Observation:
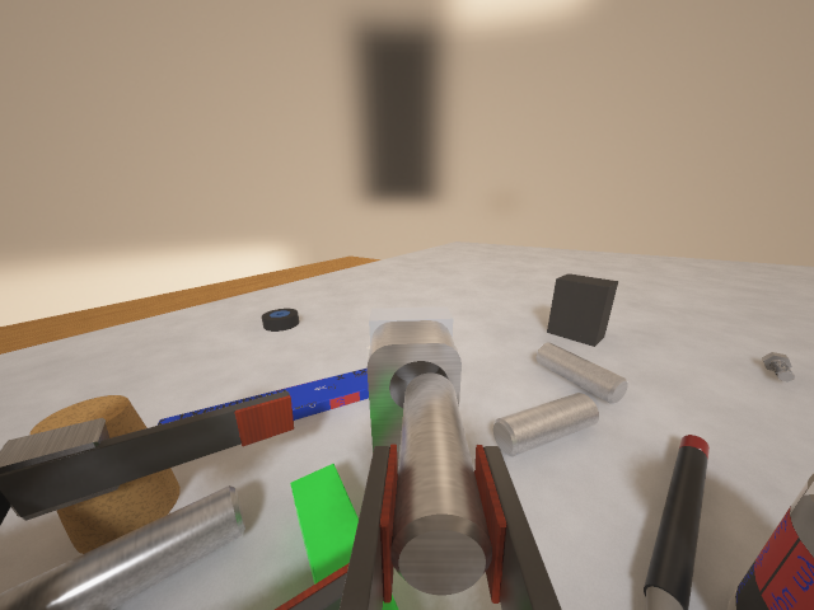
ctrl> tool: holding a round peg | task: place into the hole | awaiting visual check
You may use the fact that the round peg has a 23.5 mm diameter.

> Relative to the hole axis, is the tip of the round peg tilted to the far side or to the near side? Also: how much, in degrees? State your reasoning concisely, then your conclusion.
Tip at [430, 394]
50 mm back along its center line: [436, 478]
If it were straight, that would be at [448, 492]
The difference has a component of 14.1 px to the near side
At about 2.34 px/mm, that's 14.1 / 2.34 = 6.0 mm
Its rear end leans asin(6.0 / 50) = 7° that way, so its tip points to the far side
Answer: far side, 7 degrees

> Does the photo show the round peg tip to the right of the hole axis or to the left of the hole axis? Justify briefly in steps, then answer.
Tip at [430, 394], hole at [419, 387]
Gap along the axis ≈ 1.5 mm
Pushed straight in, it lands at [429, 392]
Its miss has a component of 9.2 px right
Scale that way ≈ 2.12 px/mm
Offset = 9.2 / 2.12 = 4.3 mm
Answer: right

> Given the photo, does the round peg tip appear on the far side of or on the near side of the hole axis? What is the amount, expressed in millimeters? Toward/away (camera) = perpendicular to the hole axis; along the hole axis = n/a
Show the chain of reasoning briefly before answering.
Tip at [430, 394], hole at [419, 387]
Gap along the axis ≈ 1.5 mm
Pushed straight in, it lands at [429, 392]
Its miss has a component of 6.4 px to the far side
Scale that way ≈ 1.78 px/mm
Offset = 6.4 / 1.78 = 3.6 mm
Answer: far side, 3.6 mm

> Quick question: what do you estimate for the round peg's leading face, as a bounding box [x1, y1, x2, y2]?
[409, 375, 450, 412]

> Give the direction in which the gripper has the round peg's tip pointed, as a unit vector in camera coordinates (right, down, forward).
[0.01, -0.25, 0.97]
